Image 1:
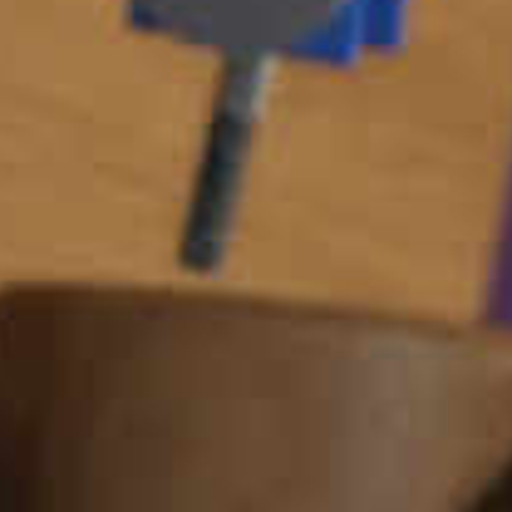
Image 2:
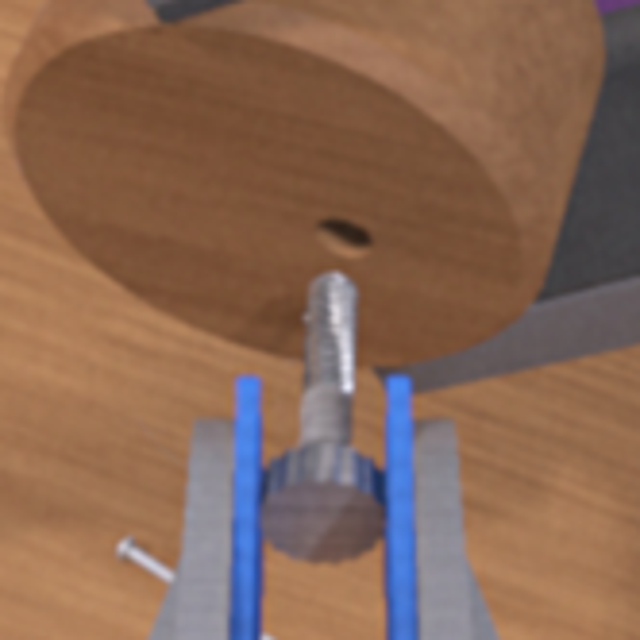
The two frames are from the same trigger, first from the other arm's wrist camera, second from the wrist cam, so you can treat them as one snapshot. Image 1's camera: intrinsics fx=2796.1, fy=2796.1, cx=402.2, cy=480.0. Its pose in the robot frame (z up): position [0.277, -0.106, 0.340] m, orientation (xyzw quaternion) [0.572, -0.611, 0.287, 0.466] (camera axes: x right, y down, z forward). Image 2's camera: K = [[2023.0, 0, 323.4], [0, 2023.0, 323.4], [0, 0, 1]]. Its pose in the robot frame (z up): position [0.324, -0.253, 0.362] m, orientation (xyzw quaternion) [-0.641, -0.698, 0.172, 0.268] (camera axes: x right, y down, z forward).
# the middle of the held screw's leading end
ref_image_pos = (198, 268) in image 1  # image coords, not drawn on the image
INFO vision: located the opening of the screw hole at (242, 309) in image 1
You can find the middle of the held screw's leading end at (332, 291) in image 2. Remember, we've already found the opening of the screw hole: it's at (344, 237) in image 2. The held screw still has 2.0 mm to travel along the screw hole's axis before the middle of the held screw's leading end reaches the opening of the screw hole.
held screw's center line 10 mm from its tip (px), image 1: (238, 93)
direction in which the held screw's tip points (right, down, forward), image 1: [-0.24, 0.93, 0.28]
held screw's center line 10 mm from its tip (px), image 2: (327, 412)
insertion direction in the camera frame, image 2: [0.29, -0.80, 0.53]
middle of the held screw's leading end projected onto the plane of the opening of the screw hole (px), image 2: (342, 264)
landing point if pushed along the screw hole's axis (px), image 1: (194, 305)
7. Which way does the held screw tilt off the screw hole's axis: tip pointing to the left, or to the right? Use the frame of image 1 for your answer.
left
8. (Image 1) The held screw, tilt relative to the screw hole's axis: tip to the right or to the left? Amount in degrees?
7° left
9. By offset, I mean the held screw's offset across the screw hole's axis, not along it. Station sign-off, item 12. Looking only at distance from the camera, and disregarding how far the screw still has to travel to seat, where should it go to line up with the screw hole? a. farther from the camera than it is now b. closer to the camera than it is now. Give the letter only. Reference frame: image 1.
b
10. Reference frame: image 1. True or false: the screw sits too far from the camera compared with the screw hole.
True
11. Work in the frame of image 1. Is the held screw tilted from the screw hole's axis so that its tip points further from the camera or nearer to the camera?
further
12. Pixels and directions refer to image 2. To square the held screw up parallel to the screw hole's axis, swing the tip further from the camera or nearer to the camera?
nearer
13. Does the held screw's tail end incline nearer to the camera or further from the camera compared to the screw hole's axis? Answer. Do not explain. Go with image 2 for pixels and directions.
nearer
